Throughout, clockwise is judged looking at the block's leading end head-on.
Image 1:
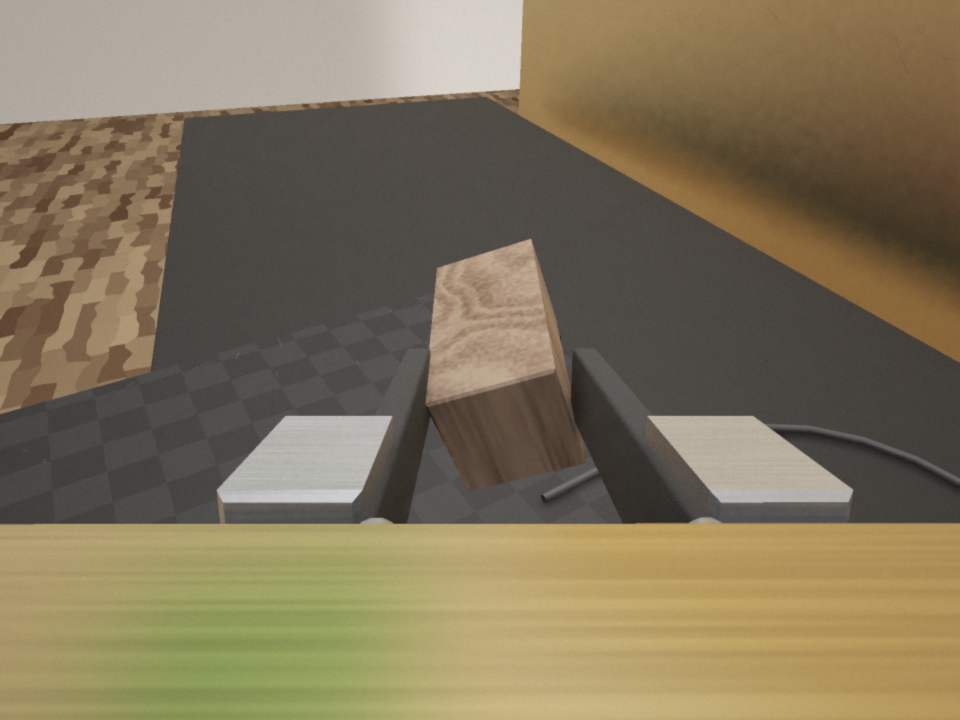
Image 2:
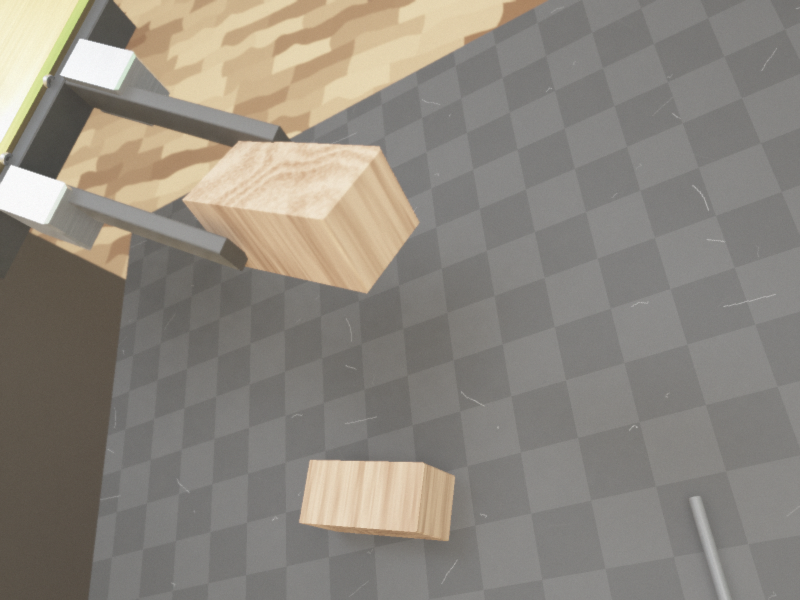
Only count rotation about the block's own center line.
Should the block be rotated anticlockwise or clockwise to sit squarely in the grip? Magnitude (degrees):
19° anticlockwise
